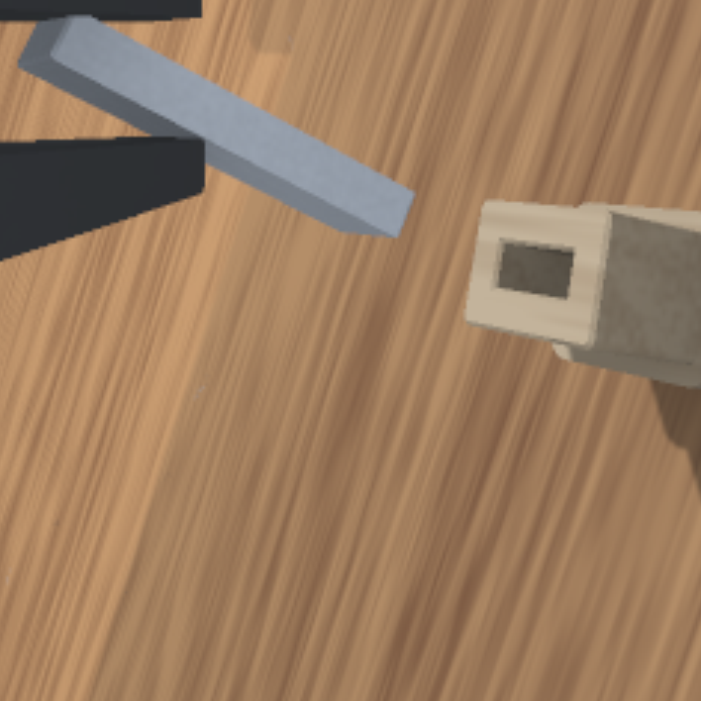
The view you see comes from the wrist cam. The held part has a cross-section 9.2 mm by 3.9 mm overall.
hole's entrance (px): (531, 269)
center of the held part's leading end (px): (379, 214)
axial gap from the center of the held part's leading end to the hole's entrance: 19.3 mm
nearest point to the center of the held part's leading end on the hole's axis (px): (362, 237)
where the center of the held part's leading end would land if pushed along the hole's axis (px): (548, 248)
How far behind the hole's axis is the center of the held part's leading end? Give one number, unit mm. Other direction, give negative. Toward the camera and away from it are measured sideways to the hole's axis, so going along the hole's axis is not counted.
-1.7
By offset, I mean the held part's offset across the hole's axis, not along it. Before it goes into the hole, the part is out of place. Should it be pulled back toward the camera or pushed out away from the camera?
Pushed out
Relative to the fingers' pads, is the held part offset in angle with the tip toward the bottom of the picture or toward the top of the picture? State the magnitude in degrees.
down, 28 degrees
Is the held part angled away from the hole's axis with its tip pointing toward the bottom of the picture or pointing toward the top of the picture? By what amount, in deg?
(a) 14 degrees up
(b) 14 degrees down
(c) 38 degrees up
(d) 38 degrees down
b
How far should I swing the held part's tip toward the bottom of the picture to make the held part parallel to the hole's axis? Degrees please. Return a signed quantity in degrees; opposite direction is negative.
-14
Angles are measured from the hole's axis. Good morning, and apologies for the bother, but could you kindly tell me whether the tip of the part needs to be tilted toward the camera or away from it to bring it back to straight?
Away
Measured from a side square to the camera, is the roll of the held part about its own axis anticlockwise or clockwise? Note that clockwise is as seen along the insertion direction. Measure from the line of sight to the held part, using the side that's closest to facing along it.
anticlockwise
